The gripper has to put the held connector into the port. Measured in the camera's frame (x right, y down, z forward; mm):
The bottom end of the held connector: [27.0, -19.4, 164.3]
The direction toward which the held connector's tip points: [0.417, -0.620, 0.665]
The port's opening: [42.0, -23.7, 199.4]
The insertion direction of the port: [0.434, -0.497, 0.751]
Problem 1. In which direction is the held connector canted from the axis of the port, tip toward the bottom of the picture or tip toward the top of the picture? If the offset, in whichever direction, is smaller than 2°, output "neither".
up
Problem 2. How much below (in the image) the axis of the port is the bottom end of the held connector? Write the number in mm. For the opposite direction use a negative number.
-15.8
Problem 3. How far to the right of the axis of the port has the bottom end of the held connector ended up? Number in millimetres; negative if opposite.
+0.2
